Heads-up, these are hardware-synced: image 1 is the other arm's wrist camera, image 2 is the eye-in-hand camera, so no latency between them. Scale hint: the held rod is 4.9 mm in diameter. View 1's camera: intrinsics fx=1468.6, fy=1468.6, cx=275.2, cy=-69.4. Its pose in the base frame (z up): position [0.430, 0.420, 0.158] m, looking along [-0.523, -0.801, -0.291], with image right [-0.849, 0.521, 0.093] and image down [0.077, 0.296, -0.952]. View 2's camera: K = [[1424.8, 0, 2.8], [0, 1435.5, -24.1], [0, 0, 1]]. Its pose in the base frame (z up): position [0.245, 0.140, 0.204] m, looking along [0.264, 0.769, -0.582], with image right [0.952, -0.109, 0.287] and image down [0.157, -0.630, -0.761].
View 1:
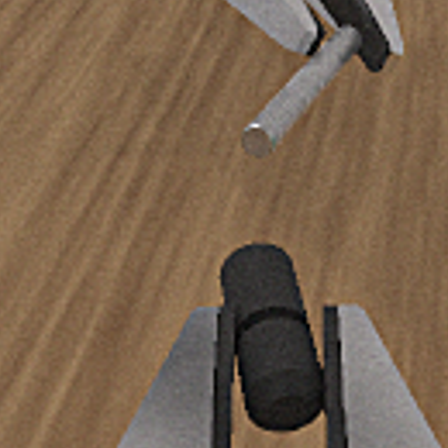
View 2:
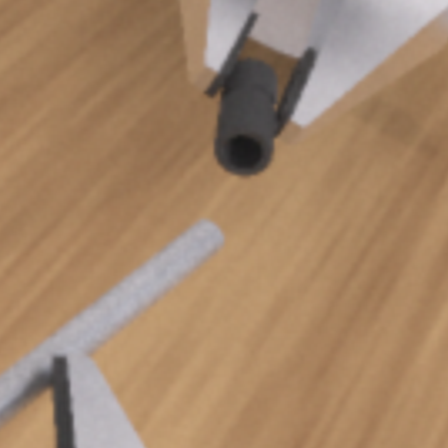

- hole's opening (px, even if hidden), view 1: (256, 271)
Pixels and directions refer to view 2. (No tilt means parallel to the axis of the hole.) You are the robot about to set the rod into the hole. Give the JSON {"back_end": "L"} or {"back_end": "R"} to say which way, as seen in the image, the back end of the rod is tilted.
{"back_end": "L"}
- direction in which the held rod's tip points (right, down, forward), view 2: [0.66, -0.32, 0.68]
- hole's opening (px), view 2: (243, 152)
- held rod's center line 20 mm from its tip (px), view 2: (122, 304)
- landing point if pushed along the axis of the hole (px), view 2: (222, 135)
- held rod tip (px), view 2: (210, 235)
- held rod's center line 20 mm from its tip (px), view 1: (298, 95)
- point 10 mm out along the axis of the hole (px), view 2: (239, 188)
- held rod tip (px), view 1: (256, 142)
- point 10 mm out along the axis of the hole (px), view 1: (244, 221)
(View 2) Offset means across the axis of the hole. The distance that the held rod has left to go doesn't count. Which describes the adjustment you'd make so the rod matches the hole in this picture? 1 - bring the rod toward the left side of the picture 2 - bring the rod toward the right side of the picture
2
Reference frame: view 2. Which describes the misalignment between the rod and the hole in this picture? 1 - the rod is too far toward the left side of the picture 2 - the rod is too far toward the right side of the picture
1
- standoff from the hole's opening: 26.1 mm
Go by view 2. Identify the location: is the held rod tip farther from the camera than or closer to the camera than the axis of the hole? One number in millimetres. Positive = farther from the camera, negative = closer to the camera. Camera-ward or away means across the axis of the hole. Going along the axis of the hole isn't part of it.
-2.5
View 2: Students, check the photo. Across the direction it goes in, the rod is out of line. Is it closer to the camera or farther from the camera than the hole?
Closer
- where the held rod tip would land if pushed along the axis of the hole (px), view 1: (289, 261)
